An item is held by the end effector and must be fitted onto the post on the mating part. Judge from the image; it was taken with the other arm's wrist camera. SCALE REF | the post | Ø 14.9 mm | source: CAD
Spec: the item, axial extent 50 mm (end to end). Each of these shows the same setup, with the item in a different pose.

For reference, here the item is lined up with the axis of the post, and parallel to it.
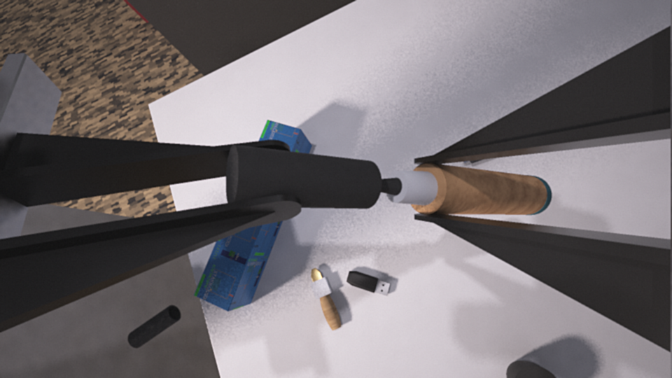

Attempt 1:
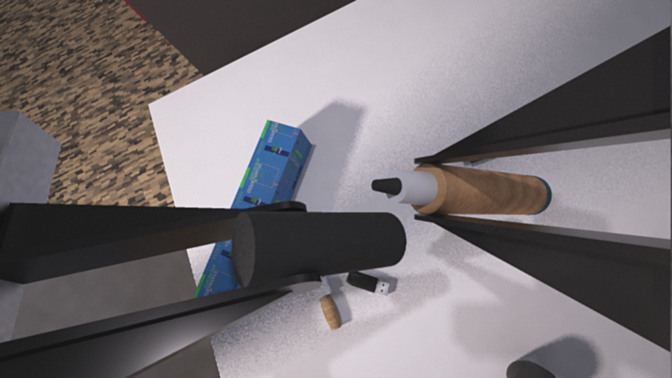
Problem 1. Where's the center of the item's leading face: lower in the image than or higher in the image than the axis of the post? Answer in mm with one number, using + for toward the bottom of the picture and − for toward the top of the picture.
19.7

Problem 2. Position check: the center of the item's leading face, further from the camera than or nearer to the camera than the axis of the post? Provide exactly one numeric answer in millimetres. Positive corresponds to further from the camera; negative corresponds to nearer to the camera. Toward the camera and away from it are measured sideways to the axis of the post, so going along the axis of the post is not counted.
-11.4
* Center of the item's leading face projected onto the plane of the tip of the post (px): (394, 238)

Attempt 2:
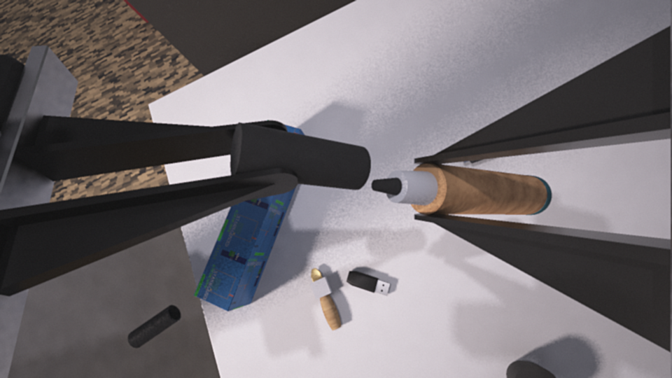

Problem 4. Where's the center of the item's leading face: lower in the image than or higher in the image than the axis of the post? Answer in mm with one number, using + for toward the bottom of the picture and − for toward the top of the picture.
-6.3

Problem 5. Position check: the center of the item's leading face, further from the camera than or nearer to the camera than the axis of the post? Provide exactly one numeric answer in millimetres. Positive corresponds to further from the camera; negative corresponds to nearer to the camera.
11.3

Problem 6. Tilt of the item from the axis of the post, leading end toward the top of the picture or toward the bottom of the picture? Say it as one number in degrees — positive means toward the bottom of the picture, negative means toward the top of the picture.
3
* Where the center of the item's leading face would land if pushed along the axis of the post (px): (359, 168)

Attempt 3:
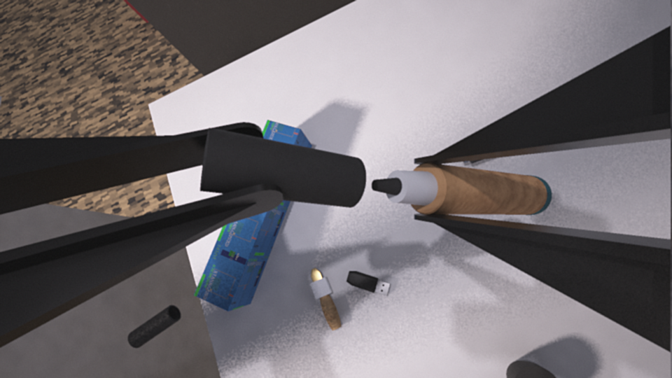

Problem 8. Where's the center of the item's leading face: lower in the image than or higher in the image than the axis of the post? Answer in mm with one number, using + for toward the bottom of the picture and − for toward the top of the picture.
-0.5

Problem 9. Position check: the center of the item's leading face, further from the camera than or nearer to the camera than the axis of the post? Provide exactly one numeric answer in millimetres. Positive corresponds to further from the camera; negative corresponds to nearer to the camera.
-1.8

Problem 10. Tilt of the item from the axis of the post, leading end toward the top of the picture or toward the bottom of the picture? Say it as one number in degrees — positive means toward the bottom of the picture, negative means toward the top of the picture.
4
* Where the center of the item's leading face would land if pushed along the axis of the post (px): (377, 184)

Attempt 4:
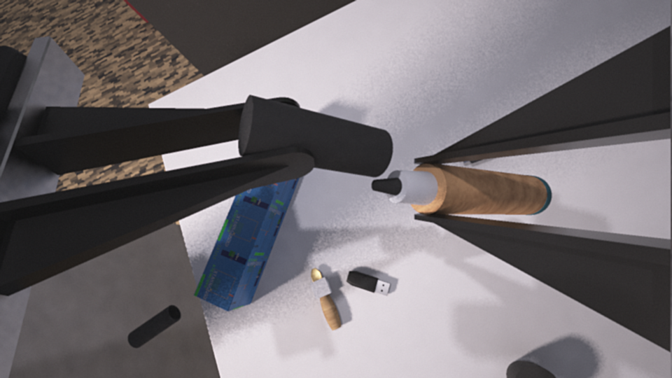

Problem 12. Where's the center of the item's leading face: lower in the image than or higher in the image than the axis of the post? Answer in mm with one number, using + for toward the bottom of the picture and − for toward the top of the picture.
-12.2

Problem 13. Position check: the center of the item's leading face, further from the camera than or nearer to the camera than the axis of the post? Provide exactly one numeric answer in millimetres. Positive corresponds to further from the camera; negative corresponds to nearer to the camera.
-0.8

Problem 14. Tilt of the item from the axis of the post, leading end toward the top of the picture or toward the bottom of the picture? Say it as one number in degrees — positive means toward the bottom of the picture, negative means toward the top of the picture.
4
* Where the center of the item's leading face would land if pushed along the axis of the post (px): (379, 153)

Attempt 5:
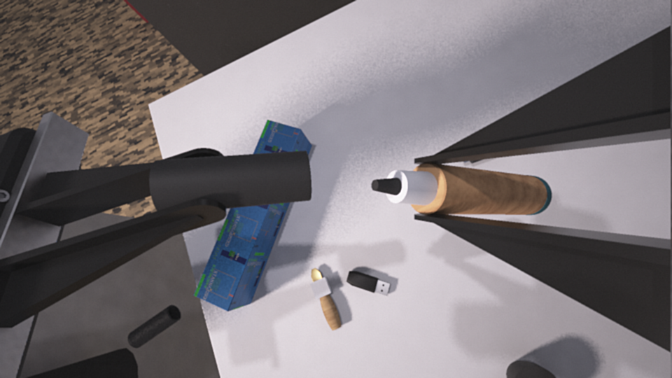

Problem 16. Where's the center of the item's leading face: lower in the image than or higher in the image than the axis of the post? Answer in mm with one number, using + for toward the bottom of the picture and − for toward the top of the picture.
-1.8

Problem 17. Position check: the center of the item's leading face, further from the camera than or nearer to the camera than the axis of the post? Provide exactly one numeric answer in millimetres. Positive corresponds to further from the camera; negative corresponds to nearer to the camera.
8.2

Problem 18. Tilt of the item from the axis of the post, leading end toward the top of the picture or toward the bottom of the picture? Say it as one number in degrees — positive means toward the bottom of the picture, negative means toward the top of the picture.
-9
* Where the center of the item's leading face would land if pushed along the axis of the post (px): (362, 179)

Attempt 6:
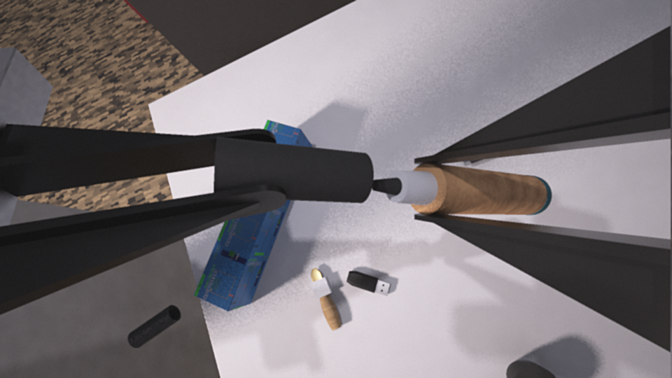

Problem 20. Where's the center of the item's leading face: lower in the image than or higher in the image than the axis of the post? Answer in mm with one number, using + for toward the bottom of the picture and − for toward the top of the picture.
-2.3

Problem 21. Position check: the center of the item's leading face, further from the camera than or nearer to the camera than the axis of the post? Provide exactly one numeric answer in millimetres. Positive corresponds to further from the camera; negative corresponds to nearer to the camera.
-3.0
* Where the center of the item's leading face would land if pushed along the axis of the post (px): (379, 179)

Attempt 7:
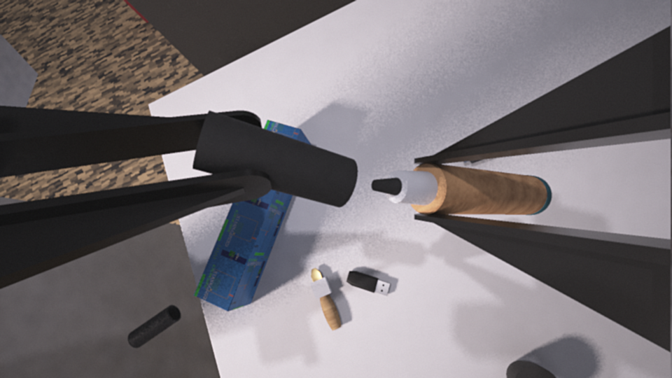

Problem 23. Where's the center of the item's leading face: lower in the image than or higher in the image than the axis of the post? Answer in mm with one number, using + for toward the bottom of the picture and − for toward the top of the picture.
0.0

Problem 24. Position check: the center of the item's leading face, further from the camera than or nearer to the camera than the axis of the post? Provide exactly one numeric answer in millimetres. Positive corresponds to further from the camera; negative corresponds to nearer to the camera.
0.2

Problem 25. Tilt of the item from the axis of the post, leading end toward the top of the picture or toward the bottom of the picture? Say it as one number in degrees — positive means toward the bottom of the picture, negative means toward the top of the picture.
12
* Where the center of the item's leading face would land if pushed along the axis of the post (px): (374, 185)
